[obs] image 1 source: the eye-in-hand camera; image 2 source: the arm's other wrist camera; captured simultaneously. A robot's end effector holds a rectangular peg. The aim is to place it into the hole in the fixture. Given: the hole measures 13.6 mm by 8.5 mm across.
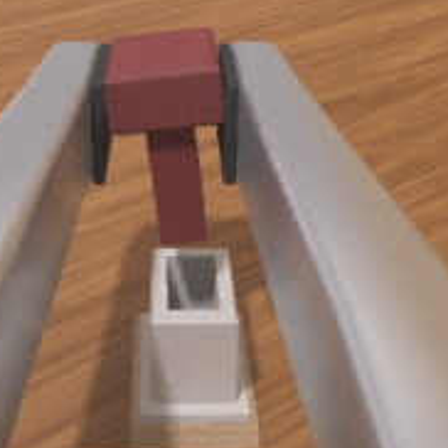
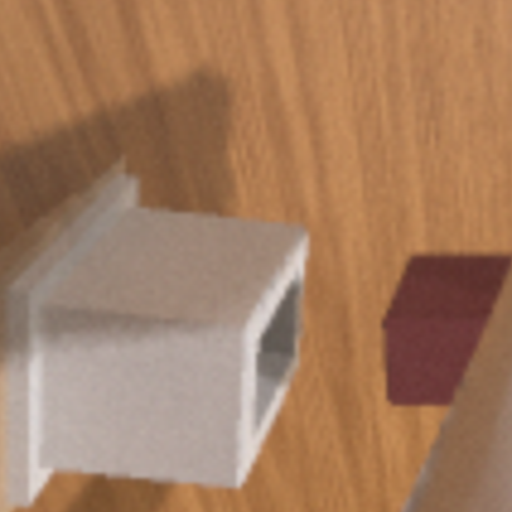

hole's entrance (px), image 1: [192, 281]
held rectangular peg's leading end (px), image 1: [183, 221]
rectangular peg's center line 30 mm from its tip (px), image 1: [161, 56]
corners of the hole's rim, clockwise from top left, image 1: [166, 255], [214, 255], [220, 310], [167, 310]
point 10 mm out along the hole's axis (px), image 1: [192, 228]
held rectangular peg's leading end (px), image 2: [398, 325]
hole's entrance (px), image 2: [277, 348]
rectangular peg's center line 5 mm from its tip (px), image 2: [458, 325]
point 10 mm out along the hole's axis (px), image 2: [400, 361]
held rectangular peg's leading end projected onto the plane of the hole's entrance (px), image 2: [288, 314]
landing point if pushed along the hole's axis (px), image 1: [183, 268]
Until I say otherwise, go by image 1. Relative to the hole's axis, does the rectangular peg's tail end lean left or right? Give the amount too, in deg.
left, 7°
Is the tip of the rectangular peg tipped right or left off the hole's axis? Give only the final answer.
right
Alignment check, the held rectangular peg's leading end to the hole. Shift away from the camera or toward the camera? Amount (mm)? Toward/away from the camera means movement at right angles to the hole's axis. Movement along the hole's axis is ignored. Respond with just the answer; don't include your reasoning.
toward, 3.3 mm
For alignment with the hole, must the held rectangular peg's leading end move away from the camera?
no
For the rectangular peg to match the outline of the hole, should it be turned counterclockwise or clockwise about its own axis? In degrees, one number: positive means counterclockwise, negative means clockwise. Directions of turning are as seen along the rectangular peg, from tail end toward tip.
1
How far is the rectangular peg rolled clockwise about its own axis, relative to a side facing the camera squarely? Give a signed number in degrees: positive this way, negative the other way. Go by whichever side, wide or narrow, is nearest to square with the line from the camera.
3
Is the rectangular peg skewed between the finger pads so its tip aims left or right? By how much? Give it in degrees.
right, 7°
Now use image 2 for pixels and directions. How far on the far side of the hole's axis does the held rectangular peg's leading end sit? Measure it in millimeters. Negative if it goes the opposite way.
2.3
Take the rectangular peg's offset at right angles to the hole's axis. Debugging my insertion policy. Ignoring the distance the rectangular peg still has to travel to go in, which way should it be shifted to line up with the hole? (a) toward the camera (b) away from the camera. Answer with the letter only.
a
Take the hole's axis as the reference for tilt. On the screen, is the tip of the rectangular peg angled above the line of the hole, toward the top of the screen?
No
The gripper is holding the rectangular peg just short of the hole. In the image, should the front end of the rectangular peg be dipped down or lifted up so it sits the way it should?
up
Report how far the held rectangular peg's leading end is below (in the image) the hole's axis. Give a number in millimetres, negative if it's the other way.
-2.8
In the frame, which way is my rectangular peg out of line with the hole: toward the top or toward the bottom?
top
